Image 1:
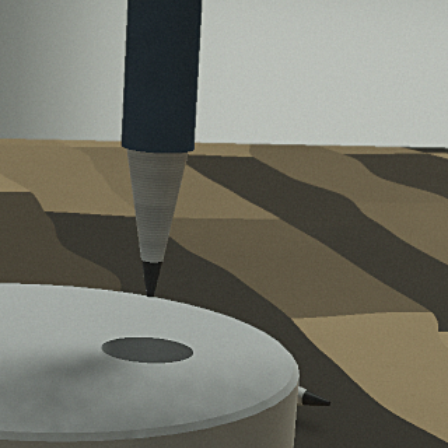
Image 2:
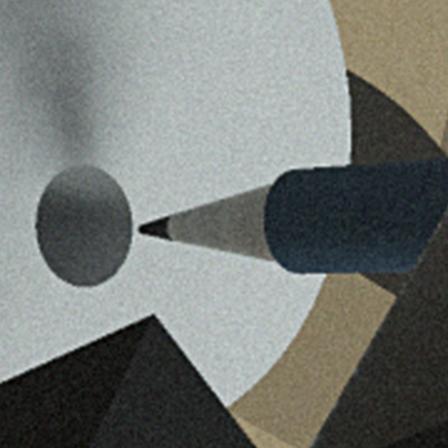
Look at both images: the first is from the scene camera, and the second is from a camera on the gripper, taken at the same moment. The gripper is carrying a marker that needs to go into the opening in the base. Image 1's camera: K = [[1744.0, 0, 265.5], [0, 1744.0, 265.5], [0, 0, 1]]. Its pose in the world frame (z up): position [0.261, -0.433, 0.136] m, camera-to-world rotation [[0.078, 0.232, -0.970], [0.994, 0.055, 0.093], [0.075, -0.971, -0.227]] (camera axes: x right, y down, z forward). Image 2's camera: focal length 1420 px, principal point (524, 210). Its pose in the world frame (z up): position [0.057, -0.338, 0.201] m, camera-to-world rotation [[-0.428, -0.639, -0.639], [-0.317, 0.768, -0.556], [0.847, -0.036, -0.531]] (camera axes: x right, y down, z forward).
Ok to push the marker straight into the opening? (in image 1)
Yes. It's lined up and straight, so slide it straight in.
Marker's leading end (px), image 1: (150, 296)
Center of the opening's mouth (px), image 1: (147, 349)
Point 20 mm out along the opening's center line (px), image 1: (154, 241)
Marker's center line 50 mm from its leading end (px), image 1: (164, 17)
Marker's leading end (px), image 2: (141, 229)
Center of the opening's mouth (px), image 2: (85, 226)
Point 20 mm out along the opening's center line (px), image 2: (192, 221)
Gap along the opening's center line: 9.6 mm
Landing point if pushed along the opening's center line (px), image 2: (91, 231)
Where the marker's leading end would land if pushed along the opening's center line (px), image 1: (147, 348)
